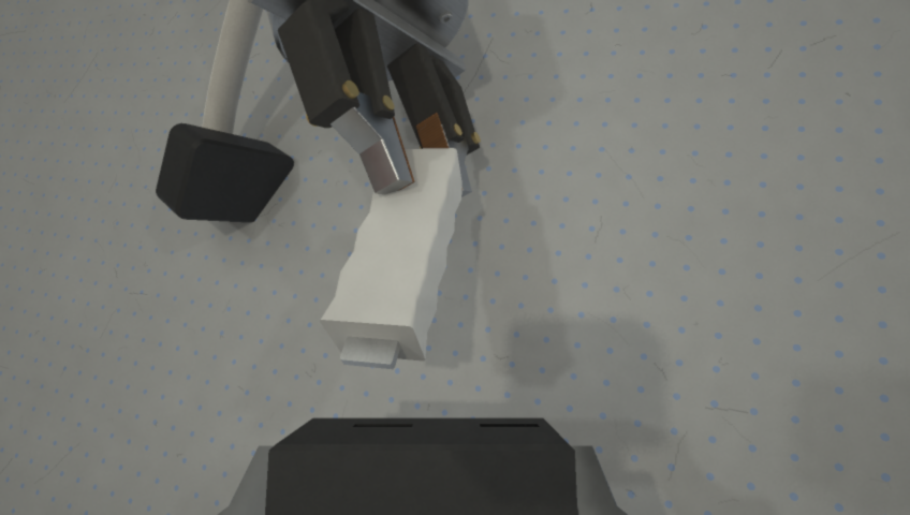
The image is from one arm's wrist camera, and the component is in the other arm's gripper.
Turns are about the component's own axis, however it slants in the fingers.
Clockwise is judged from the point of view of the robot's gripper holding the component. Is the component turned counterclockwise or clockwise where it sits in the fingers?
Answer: counterclockwise

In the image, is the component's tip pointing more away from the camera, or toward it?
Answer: toward

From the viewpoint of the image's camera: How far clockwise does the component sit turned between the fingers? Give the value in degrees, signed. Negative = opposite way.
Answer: 26
